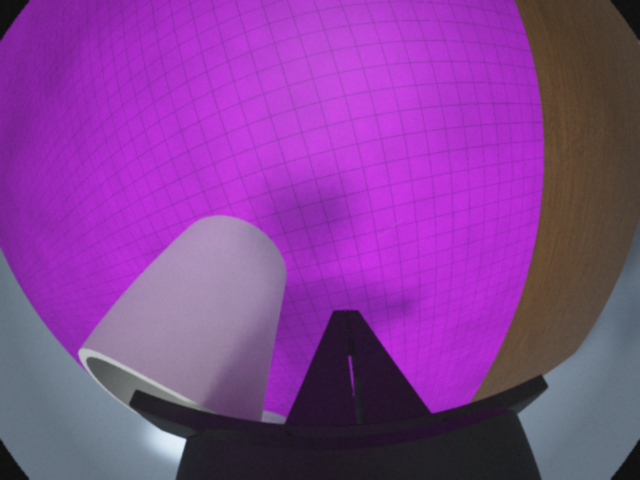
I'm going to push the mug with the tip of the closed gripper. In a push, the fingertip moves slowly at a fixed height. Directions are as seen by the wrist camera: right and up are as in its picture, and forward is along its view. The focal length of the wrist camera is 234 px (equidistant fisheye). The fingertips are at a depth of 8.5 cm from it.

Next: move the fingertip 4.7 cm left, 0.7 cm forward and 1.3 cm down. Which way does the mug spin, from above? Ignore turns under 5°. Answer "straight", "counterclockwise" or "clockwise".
straight

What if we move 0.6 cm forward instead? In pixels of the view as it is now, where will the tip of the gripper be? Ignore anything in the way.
(343, 309)

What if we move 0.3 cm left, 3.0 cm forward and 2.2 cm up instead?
(334, 252)
